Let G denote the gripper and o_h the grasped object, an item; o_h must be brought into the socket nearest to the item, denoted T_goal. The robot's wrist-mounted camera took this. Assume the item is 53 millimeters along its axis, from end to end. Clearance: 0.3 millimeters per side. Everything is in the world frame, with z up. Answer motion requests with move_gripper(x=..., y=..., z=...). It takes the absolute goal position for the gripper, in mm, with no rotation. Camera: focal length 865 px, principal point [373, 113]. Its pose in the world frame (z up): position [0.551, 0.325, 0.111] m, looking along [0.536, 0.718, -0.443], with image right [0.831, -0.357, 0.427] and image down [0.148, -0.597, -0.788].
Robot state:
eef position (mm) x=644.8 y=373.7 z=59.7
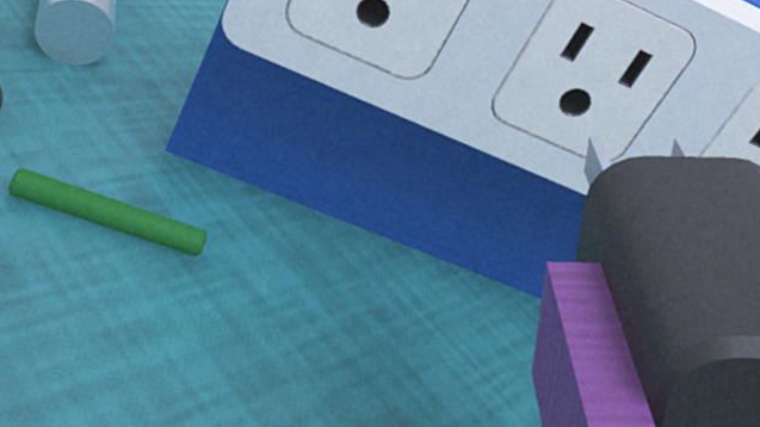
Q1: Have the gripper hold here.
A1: move_gripper(x=644.8, y=373.7, z=59.7)
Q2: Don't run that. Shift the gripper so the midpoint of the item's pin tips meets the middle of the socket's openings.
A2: move_gripper(x=660.3, y=405.1, z=60.7)
